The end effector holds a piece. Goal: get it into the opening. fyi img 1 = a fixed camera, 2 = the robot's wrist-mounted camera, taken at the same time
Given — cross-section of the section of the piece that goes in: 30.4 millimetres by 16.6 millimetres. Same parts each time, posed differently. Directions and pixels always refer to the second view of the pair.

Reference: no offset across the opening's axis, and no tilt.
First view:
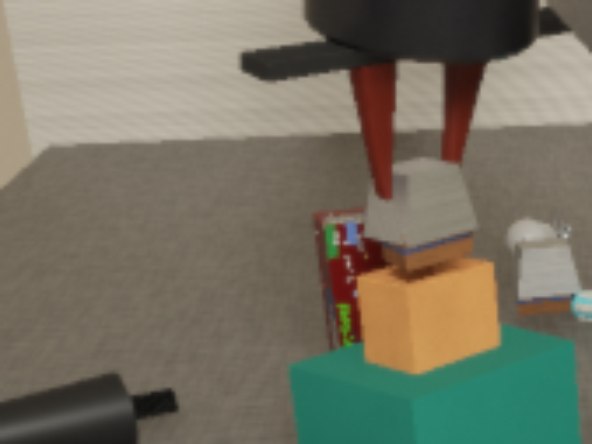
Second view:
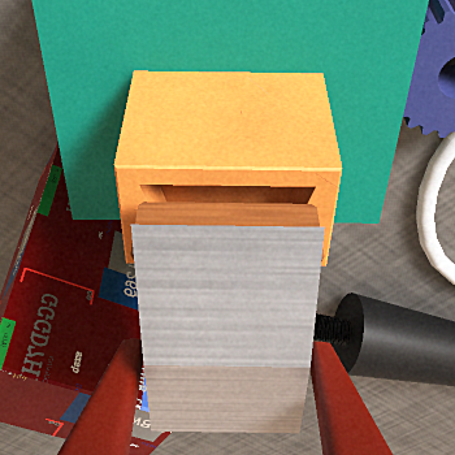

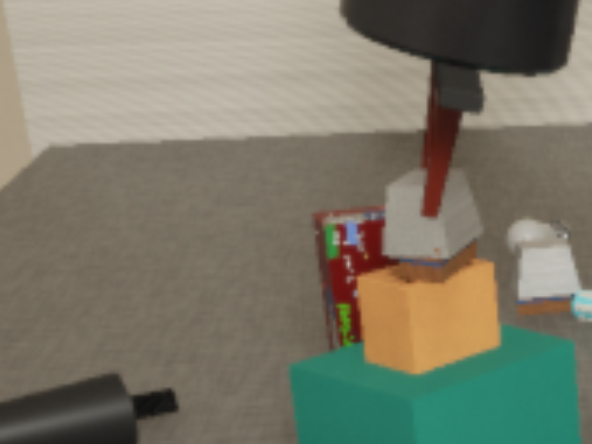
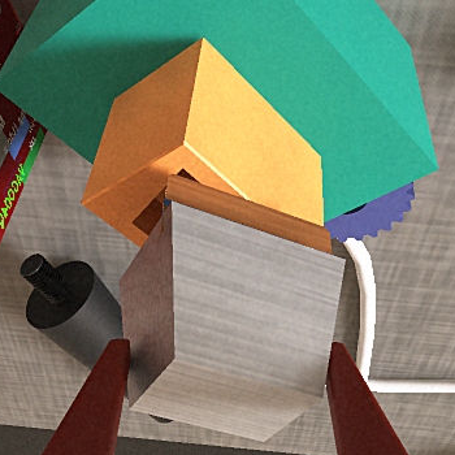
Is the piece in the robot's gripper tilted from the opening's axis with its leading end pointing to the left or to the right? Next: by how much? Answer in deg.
Left, 2.3°

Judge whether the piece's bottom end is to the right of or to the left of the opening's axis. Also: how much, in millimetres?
Right, 4 mm

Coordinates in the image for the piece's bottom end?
(230, 227)

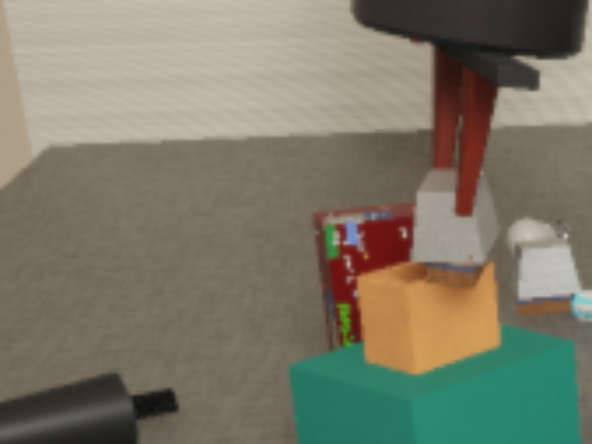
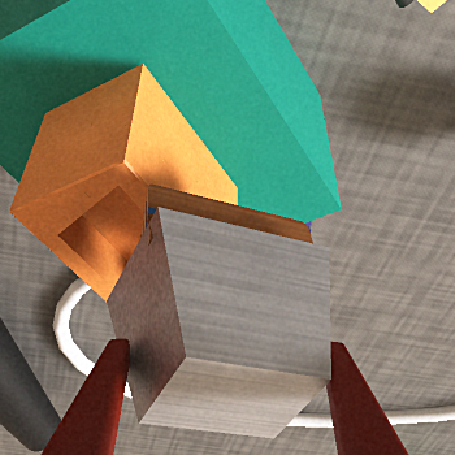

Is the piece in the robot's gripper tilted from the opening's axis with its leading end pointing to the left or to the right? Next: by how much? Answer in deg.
Left, 7.3°

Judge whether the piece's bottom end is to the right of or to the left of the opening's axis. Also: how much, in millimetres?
Right, 14 mm

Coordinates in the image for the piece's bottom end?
(210, 233)

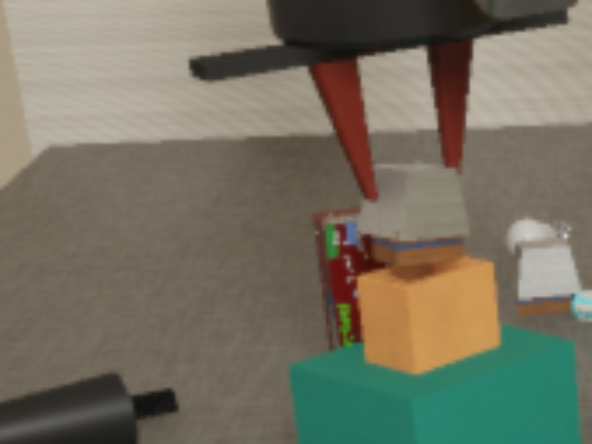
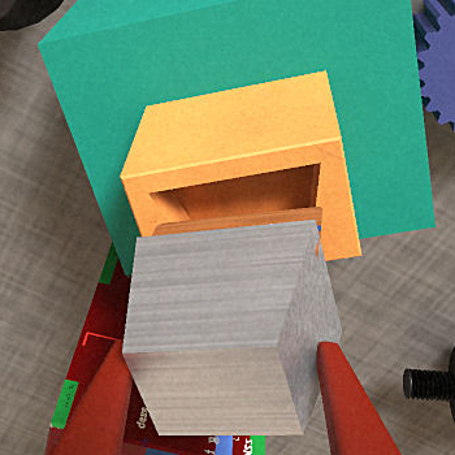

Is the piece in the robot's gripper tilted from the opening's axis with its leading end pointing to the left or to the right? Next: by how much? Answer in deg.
Right, 7.8°

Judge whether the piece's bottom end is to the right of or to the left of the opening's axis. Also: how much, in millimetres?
Right, 1 mm

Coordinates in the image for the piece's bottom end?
(248, 250)

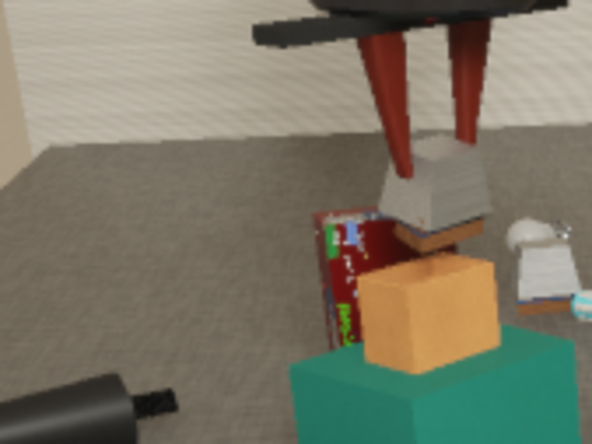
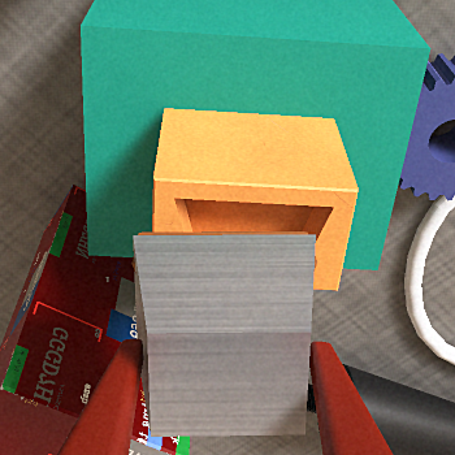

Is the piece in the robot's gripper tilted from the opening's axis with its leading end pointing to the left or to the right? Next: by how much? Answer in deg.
Left, 1.5°

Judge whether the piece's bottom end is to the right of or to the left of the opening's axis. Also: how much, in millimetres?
Left, 6 mm

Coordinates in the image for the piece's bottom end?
(222, 270)

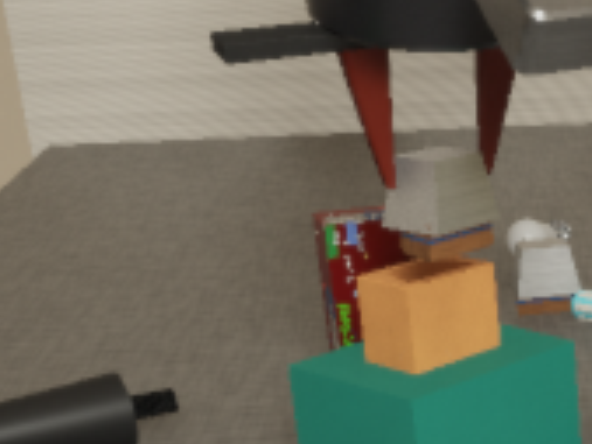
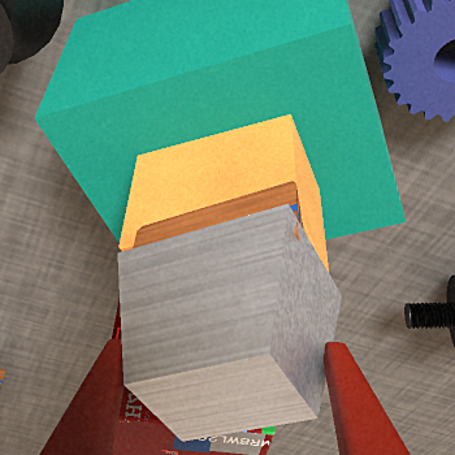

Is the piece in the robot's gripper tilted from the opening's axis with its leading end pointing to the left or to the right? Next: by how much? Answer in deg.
Right, 1.9°

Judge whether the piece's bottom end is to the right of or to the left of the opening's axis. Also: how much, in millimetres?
Right, 1 mm

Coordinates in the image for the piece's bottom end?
(234, 233)
